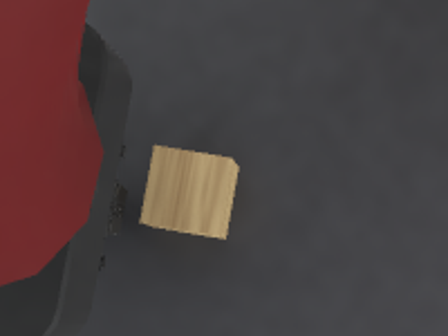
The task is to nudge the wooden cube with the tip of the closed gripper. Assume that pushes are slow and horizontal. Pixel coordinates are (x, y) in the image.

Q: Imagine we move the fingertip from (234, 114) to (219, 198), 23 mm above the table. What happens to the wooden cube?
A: It slides, and turns clockwise by about 40° (seen from above).
